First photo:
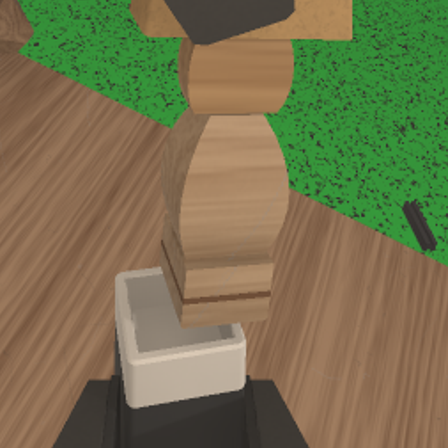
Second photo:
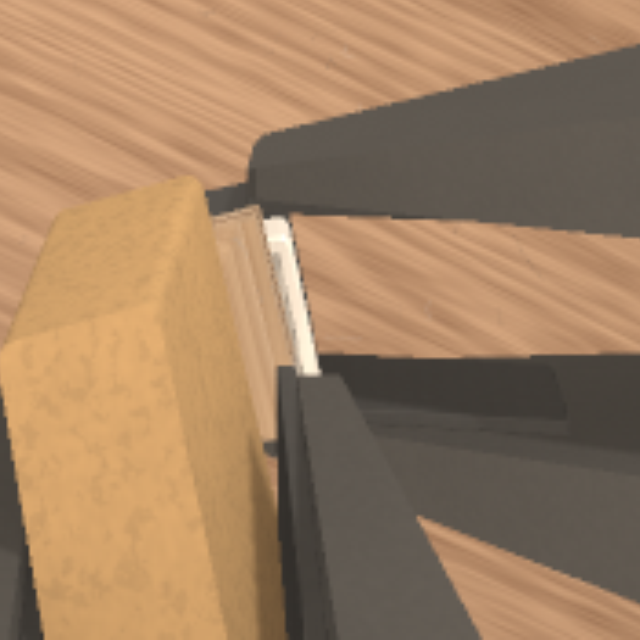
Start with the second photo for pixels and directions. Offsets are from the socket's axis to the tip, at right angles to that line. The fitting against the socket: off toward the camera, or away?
toward the camera
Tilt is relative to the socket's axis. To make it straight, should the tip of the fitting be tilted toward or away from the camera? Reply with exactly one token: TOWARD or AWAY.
TOWARD
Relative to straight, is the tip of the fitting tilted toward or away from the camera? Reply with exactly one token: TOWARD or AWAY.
AWAY
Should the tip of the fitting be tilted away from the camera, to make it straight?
No
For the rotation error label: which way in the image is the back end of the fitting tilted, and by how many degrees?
Left, 4°
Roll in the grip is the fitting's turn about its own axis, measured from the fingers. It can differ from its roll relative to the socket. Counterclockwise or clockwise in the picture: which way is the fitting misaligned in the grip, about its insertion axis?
counterclockwise
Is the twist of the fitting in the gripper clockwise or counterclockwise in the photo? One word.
counterclockwise
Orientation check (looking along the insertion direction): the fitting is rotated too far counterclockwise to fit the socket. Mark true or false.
True
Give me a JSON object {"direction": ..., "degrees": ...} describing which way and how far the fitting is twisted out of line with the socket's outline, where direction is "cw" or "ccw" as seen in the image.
{"direction": "ccw", "degrees": 3}
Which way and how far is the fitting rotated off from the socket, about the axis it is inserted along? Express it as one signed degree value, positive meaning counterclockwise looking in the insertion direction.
+3°
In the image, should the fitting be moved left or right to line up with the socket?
Right
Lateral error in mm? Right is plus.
-1.4 mm
